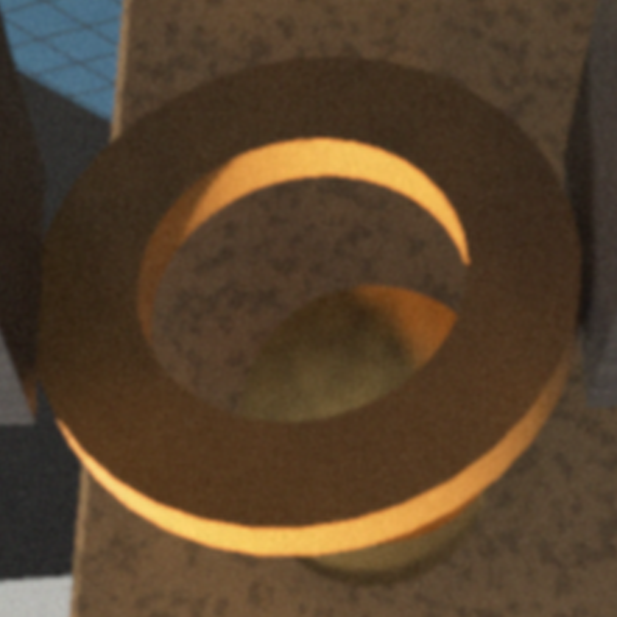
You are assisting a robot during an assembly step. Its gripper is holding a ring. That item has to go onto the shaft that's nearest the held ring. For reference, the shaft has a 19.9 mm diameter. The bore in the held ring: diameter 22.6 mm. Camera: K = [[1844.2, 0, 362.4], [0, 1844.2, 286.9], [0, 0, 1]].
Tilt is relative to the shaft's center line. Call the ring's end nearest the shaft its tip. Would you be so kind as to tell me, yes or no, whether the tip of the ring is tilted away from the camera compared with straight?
No

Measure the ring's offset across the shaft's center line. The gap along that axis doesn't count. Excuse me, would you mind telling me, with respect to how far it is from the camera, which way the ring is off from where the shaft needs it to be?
Too far from the camera

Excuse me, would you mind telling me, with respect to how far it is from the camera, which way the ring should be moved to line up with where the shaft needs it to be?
Nearer the camera

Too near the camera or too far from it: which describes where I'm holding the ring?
Too far from it.

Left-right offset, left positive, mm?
4.6 mm

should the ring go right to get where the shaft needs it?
yes

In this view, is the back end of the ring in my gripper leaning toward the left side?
Yes

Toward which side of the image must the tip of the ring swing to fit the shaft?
Left

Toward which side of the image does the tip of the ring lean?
Right
